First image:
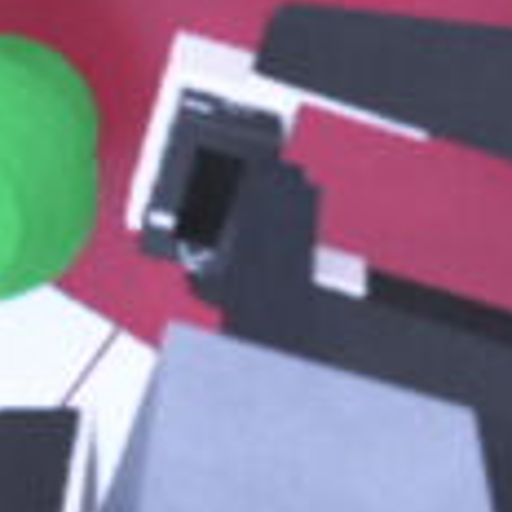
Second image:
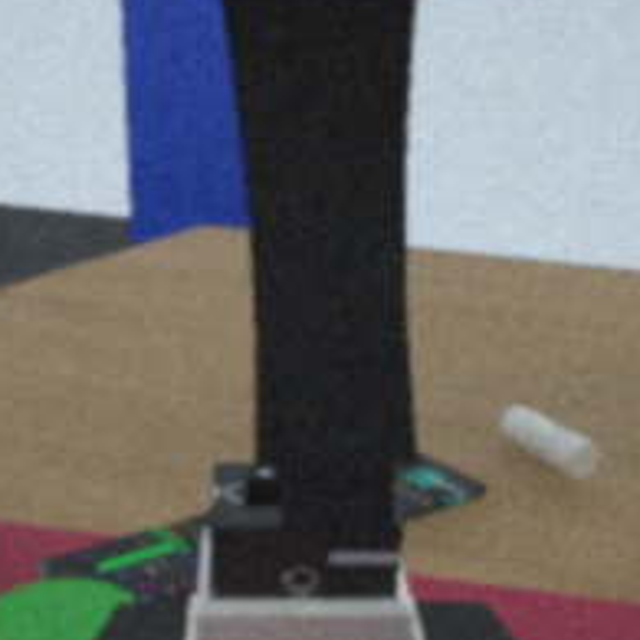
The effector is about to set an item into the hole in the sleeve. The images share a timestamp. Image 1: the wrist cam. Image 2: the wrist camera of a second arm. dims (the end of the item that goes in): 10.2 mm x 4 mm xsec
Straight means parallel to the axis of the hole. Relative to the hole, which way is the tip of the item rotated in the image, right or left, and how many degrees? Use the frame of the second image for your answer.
Right, 4 degrees
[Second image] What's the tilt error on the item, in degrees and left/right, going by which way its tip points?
4° right
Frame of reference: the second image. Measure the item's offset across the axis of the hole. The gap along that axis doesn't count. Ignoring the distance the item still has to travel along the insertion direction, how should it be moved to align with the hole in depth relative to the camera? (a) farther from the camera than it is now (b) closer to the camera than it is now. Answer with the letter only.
a
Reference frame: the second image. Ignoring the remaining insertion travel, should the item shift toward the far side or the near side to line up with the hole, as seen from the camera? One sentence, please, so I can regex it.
It should shift toward the far side.
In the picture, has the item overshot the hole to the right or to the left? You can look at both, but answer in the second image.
It has overshot to the right.
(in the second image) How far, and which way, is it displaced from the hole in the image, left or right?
3.3 mm right
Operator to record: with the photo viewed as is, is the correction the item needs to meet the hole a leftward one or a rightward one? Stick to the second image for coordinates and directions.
Leftward
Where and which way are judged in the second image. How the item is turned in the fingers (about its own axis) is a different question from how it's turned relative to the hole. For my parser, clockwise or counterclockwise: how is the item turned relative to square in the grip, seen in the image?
clockwise
